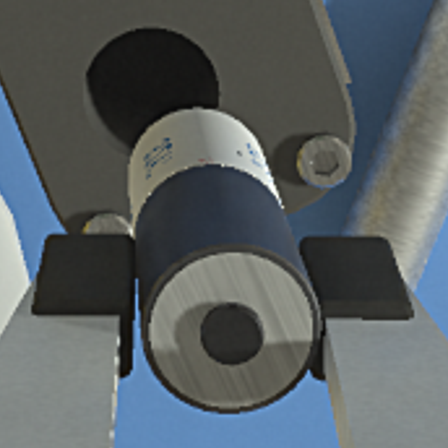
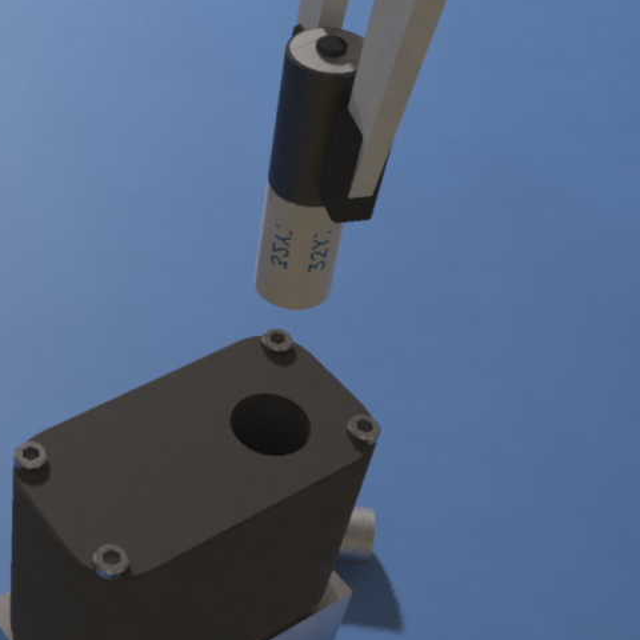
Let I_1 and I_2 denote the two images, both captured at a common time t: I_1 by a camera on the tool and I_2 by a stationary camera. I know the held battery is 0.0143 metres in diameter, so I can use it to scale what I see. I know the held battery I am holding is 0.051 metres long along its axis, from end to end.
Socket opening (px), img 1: (151, 94)
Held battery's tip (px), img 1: (196, 175)
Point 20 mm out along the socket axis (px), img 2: (287, 356)

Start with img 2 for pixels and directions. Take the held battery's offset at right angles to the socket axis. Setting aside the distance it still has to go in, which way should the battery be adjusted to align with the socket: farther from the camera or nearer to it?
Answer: Nearer

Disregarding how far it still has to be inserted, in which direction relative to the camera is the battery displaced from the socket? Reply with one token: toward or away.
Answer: away
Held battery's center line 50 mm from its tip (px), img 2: (330, 49)
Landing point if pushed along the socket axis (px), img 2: (263, 405)
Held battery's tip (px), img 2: (292, 285)
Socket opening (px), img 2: (270, 424)
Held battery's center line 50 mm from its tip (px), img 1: (231, 331)

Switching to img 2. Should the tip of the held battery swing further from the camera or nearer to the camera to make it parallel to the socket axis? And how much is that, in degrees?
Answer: Further, 1.0°

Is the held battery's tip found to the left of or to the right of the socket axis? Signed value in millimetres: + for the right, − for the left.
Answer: -2.3

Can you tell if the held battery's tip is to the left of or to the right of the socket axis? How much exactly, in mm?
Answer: Left, 2.3 mm
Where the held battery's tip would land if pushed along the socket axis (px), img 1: (192, 95)
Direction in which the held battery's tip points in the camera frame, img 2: [-0.02, 0.69, 0.72]
